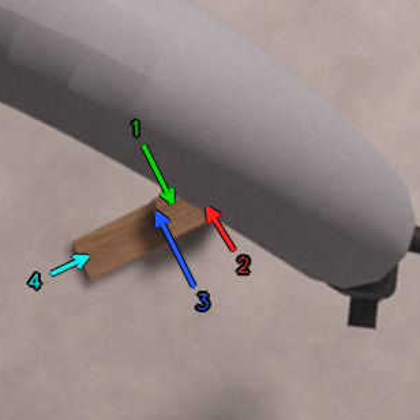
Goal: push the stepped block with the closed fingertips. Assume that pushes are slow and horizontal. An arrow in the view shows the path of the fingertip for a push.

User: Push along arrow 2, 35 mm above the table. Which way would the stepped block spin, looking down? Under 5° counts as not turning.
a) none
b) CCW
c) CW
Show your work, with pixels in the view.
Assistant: The push goes from (233, 249) to (208, 208).
In the view, it goes mostly up.
The center of mass is at (171, 215).
The push's line passes right of the center of mass.
Pushing up, right of the center of mass, turns it counterclockwise.
Answer: b
